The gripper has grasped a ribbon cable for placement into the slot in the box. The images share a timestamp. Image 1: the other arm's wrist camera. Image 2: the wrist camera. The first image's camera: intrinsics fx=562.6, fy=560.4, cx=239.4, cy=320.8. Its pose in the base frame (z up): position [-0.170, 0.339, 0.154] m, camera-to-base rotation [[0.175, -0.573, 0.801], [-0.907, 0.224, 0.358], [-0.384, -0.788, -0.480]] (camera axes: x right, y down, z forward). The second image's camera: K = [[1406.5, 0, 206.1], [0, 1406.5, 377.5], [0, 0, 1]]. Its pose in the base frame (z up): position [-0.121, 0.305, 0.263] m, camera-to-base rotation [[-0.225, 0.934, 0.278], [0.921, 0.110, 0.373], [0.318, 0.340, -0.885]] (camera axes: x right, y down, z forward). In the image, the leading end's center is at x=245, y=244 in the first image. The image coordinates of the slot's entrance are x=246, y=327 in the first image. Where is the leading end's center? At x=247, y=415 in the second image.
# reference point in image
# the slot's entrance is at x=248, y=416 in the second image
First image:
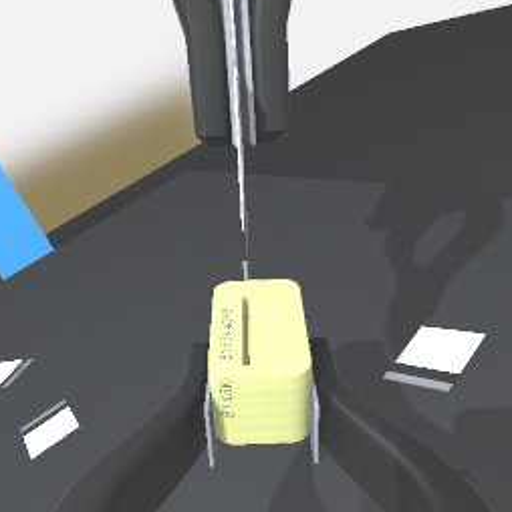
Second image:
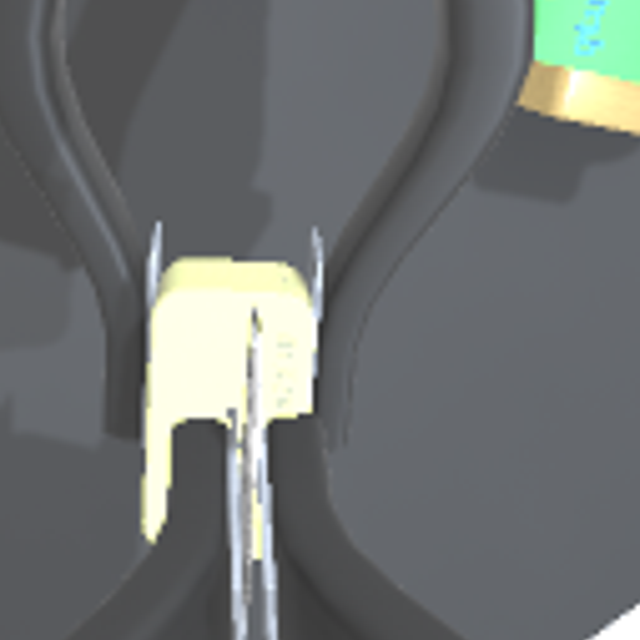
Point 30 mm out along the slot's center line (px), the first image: x=239, y=214
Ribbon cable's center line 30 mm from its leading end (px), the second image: x=251, y=502
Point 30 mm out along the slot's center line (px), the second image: x=251, y=490
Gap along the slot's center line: 27.4 mm
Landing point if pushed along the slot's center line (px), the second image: x=244, y=356
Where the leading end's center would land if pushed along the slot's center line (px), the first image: x=250, y=349

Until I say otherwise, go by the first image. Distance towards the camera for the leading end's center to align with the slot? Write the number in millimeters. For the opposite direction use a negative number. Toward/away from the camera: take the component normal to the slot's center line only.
-9.1

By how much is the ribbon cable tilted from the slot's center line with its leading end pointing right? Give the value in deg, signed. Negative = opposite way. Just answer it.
0

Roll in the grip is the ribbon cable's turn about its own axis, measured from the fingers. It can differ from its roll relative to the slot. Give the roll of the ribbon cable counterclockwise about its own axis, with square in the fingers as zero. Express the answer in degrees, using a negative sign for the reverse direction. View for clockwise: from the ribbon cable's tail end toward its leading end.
-6
